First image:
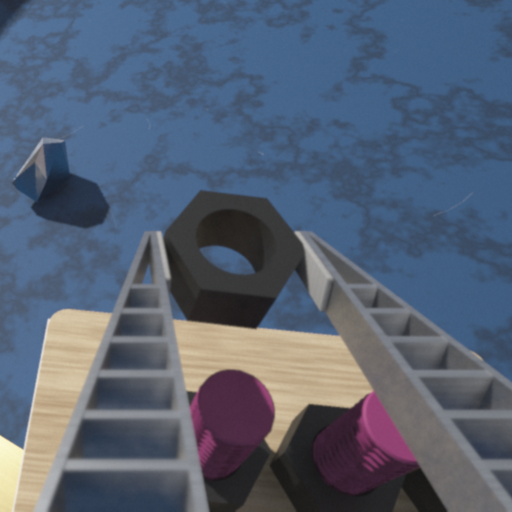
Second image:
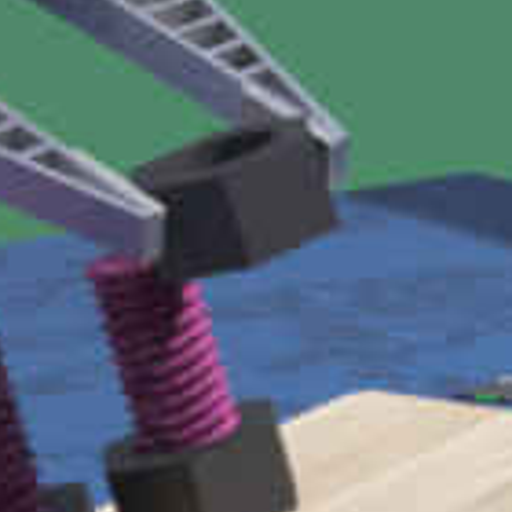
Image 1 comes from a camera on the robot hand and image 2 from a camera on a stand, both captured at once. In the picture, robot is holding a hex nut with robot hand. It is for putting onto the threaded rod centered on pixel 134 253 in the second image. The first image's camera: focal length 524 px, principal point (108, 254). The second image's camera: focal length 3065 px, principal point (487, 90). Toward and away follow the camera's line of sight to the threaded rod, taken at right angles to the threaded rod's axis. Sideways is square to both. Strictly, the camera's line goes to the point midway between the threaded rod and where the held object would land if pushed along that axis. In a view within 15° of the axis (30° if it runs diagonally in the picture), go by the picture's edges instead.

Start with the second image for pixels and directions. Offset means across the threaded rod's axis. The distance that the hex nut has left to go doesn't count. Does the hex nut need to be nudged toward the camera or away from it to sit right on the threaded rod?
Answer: Away from it
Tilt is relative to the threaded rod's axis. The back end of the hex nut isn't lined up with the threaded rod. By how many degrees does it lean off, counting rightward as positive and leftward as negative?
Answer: -2°
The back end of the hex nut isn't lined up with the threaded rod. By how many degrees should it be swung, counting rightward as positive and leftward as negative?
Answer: +2°
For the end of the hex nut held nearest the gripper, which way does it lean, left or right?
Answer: left
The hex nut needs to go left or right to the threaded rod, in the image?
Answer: Left
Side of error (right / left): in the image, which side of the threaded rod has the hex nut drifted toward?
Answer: Right
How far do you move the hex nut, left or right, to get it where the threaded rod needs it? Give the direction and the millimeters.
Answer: 19.9 mm left
